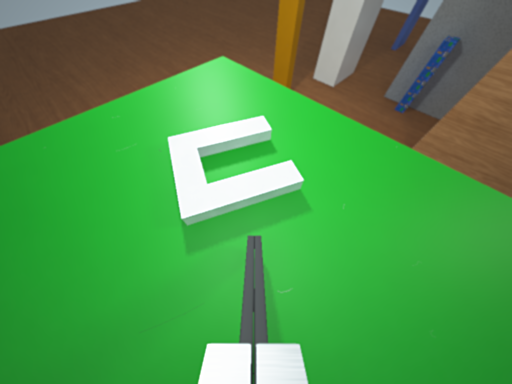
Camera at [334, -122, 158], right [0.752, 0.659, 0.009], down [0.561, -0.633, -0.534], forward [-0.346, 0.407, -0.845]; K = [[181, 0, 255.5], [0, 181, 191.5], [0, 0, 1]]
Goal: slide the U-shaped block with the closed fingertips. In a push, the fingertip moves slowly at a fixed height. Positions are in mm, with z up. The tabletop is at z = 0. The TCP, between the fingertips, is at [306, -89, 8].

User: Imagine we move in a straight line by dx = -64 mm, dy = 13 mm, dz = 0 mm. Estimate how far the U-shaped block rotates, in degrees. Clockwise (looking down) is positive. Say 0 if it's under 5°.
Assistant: 12

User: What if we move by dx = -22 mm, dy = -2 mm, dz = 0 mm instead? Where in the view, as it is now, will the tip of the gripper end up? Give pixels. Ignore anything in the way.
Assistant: [233, 229]
